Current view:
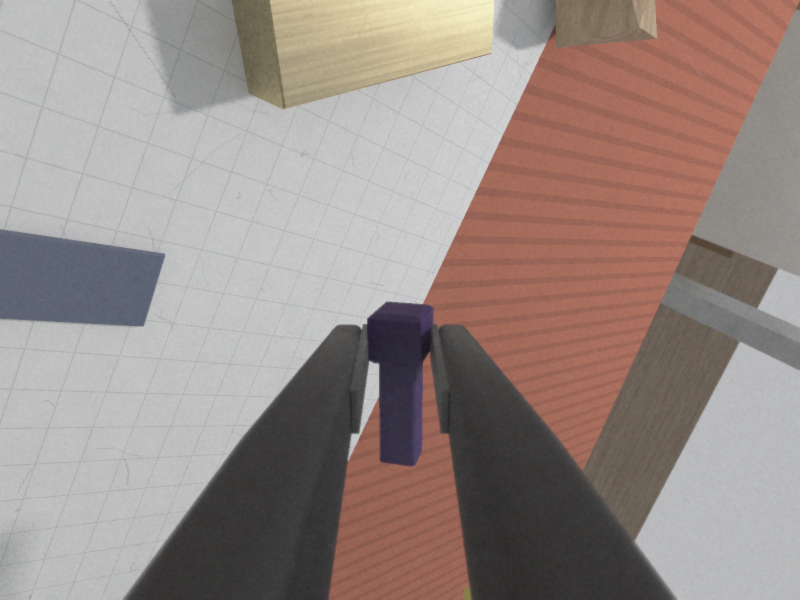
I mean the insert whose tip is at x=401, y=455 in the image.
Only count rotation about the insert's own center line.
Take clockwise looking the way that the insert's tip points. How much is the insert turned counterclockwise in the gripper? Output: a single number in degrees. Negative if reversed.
-16
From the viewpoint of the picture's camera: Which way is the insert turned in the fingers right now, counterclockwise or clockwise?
Clockwise
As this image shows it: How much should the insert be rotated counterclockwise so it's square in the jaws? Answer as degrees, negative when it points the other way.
16
